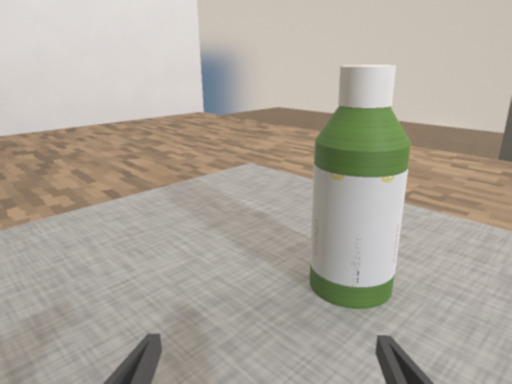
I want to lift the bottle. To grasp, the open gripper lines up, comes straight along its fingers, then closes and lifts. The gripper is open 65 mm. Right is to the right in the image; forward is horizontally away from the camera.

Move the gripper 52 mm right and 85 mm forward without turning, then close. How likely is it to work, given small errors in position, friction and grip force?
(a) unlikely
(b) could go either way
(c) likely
a

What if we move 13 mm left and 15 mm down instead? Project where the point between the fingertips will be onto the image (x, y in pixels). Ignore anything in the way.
[228, 382]

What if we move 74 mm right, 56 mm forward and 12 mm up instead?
[435, 226]
